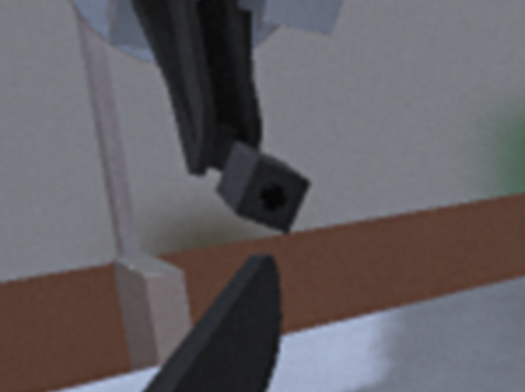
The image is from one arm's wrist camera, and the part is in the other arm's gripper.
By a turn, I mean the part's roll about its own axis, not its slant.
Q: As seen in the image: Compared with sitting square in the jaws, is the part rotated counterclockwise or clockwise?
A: Clockwise
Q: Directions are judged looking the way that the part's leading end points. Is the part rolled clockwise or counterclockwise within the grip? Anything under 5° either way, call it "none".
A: Counterclockwise
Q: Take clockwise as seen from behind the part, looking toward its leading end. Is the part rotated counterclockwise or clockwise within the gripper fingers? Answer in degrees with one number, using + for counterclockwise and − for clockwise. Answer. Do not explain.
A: +16.2
